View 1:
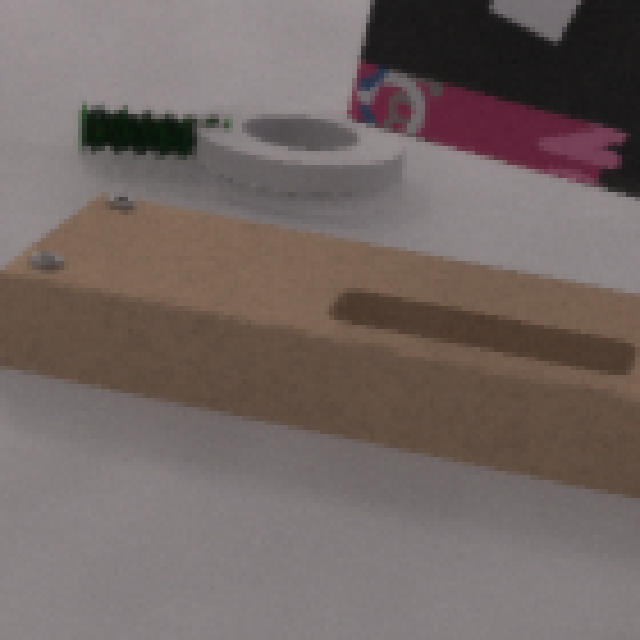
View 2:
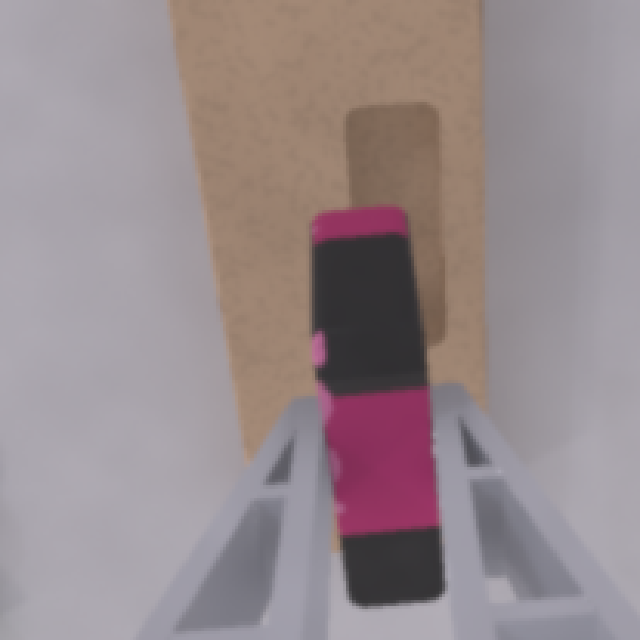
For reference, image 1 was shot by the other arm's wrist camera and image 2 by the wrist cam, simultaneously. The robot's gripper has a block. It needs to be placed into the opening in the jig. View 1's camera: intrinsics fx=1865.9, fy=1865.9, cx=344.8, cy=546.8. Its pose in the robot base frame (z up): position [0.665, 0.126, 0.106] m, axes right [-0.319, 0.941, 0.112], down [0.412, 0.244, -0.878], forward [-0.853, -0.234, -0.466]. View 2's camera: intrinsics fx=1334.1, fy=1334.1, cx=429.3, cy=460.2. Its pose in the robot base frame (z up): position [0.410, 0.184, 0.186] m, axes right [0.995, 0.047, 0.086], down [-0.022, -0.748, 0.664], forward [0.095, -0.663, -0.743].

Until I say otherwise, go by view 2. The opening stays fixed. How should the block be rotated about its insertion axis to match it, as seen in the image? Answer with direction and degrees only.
clockwise 2 degrees
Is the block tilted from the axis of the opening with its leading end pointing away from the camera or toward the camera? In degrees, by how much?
away, 6°
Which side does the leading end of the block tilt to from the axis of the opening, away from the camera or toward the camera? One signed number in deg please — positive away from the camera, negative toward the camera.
6
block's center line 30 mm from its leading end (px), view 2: [383, 477]
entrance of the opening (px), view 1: [482, 331]
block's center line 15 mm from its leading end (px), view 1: [529, 39]
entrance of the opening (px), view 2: [398, 235]
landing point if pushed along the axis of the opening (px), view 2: [364, 249]
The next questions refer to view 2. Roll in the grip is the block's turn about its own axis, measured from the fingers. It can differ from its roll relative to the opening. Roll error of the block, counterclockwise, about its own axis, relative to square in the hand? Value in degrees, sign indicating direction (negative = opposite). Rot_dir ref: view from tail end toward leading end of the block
0
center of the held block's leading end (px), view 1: [501, 148]
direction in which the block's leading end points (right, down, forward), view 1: [-0.21, 0.86, 0.47]
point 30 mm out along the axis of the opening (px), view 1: [516, 118]
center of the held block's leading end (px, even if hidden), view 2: [373, 346]
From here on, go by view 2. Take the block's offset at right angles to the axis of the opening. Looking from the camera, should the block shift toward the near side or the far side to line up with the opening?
Near side
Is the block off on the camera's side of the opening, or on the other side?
the other side
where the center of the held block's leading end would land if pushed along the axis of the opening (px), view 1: [475, 316]
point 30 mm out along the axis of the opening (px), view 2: [414, 356]
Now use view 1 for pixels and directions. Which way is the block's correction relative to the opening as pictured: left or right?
Right
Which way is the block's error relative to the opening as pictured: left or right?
Left
